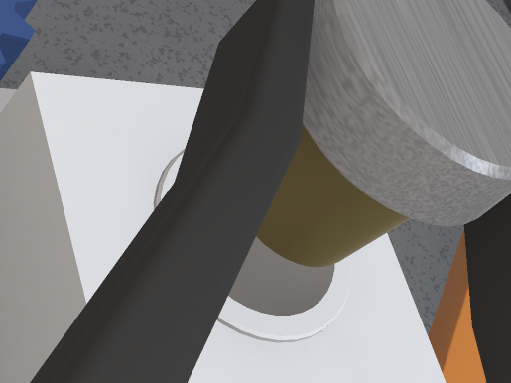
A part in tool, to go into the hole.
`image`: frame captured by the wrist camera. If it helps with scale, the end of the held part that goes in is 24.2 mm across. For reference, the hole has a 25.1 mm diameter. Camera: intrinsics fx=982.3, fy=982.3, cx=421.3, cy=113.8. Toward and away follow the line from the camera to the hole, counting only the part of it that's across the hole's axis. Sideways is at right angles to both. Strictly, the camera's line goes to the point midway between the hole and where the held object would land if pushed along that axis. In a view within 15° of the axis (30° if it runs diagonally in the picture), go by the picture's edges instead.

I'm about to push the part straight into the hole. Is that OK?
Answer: Yes. It's lined up and straight, so slide it straight in.

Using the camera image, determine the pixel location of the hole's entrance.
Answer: [261, 232]

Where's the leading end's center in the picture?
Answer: [294, 198]

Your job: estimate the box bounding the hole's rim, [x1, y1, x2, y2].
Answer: [181, 156, 334, 315]

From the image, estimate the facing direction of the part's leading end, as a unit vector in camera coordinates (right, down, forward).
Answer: [-0.64, 0.56, 0.53]

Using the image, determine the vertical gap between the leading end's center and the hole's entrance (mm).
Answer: 9 mm

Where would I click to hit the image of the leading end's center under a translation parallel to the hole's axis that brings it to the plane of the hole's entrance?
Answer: [259, 229]

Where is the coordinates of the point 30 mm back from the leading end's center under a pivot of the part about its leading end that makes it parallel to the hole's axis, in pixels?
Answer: [438, 71]
